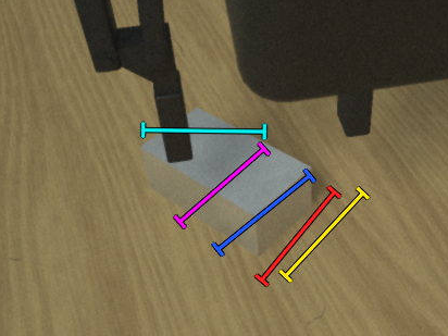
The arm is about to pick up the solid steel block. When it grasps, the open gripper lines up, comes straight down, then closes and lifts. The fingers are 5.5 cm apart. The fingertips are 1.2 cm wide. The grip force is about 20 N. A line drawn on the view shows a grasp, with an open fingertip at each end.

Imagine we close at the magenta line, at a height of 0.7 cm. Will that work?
Yes.
